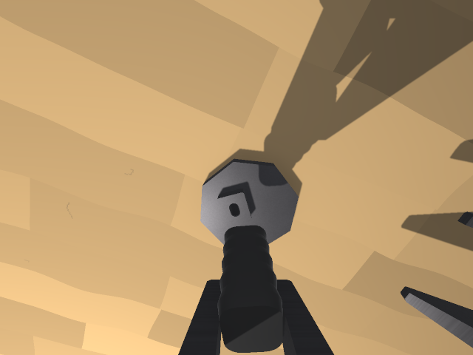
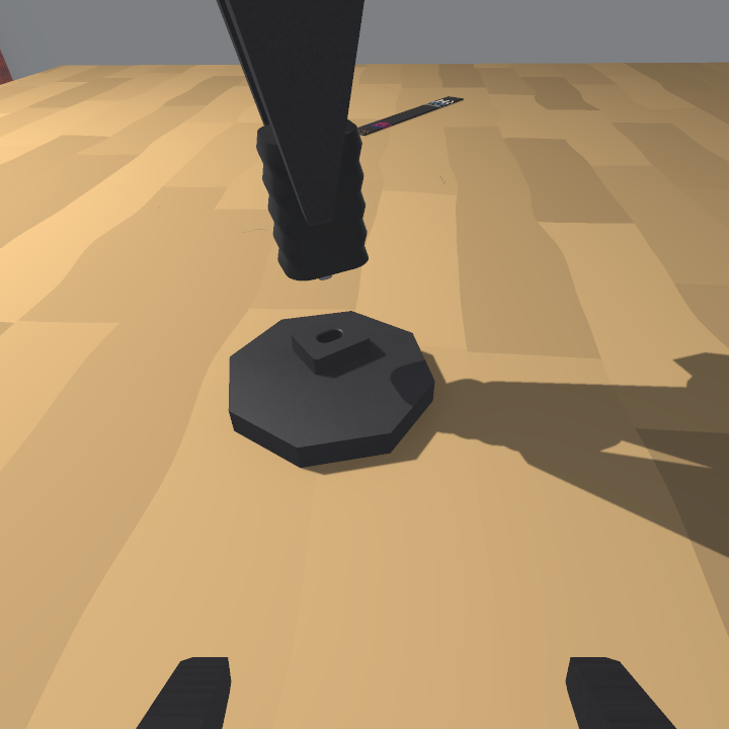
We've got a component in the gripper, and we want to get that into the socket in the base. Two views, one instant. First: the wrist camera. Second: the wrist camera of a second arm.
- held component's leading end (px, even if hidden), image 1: (245, 237)
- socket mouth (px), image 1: (234, 210)
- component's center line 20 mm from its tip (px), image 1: (248, 275)
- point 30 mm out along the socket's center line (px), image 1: (232, 245)
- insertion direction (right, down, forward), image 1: [0.02, -0.32, 0.95]
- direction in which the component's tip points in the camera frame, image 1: [0.00, -0.37, 0.93]
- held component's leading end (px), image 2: (325, 277)
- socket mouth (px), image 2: (329, 335)
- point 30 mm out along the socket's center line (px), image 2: (322, 243)
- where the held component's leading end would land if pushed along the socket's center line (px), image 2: (330, 347)
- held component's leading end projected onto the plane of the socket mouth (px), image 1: (244, 212)
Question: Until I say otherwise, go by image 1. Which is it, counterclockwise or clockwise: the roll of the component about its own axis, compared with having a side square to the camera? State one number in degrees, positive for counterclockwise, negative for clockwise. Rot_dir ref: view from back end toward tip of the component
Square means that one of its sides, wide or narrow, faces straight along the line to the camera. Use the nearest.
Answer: 1.1
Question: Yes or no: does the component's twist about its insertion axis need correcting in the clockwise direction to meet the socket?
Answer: No
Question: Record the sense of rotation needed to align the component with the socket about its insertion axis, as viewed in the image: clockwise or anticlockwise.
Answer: anticlockwise
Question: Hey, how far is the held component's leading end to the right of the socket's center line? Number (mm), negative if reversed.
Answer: 6
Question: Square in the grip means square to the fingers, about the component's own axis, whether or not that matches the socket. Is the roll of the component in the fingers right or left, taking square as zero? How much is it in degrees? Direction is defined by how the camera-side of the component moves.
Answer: left, 5.4 degrees
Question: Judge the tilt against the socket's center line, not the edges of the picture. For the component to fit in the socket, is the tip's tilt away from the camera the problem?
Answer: No
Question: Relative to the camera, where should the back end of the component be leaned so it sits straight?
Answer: Toward the camera
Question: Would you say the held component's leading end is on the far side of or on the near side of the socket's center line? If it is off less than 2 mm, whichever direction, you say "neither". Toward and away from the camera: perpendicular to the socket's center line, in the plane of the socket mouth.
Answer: neither
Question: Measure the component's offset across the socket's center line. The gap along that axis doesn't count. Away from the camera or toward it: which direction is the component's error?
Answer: Away from the camera.
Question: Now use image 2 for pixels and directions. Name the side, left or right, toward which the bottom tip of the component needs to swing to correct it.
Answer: left
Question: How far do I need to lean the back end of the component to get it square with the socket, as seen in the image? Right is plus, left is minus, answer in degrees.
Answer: 2.3°
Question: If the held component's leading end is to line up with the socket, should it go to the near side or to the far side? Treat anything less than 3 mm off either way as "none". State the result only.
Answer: far side
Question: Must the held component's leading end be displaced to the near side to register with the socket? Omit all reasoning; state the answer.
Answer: no
